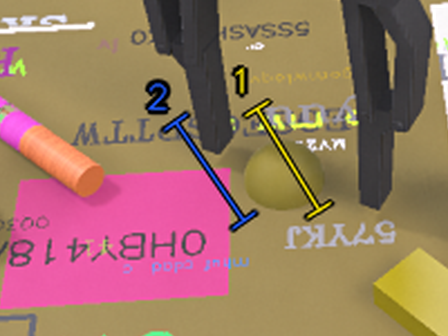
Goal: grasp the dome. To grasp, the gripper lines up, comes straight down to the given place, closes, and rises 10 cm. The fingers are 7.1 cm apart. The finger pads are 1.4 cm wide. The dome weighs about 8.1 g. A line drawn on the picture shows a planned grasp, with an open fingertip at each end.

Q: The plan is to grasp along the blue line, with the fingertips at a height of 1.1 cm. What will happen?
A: The fingers miss it, and close on air.
